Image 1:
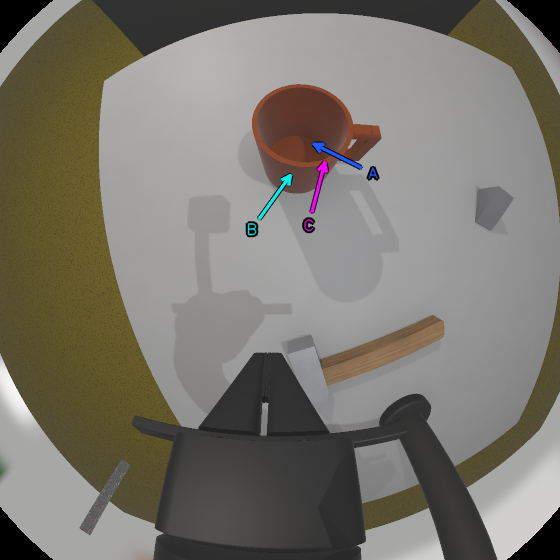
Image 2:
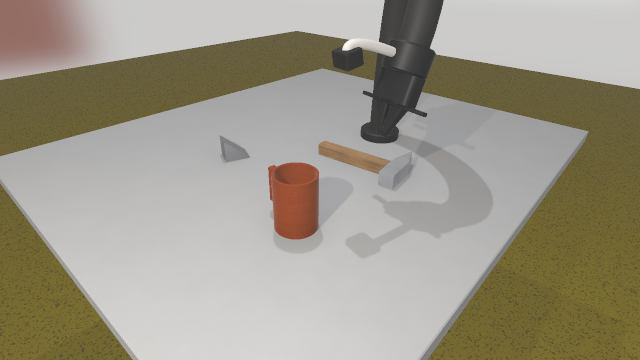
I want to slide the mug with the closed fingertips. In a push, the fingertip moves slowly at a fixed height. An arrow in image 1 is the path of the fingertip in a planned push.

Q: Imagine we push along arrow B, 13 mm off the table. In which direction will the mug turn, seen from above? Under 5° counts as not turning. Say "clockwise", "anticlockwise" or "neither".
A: neither
